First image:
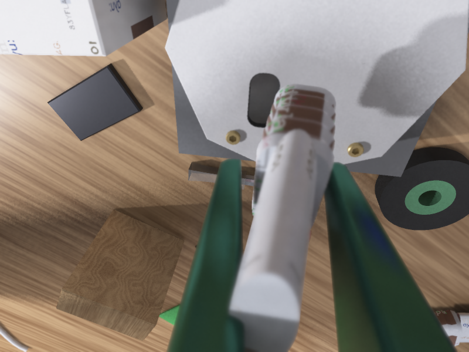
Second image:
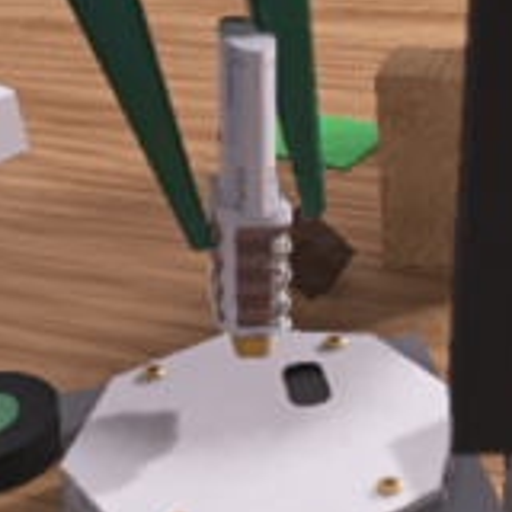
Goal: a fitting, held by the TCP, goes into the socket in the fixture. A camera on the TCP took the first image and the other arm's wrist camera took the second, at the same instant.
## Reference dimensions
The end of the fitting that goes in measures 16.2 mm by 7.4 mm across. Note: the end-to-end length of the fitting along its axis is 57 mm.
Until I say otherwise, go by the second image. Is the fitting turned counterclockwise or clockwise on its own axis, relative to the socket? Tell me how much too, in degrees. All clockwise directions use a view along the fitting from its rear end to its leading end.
0°

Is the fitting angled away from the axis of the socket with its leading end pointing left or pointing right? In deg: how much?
Left, 7°

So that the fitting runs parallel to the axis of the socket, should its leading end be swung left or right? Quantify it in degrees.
Right, 7°

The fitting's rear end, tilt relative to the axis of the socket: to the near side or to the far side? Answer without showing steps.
Far side

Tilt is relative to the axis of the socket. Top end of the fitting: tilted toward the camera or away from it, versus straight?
Away

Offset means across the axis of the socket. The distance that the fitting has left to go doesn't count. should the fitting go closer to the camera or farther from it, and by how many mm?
farther from the camera, 2.9 mm

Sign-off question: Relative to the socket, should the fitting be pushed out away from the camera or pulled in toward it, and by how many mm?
Out away from the camera, 2.9 mm

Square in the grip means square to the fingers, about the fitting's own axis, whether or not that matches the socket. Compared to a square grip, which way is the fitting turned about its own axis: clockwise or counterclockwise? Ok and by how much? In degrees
Counterclockwise, 1°
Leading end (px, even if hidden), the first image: (301, 117)
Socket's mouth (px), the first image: (263, 101)
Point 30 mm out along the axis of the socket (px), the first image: (256, 153)
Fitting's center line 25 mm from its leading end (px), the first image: (289, 178)
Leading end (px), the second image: (249, 343)
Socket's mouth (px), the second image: (306, 383)
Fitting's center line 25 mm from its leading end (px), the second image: (247, 218)
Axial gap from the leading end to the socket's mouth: 12.7 mm
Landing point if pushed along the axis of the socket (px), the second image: (257, 396)
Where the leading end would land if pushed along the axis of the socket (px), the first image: (299, 99)
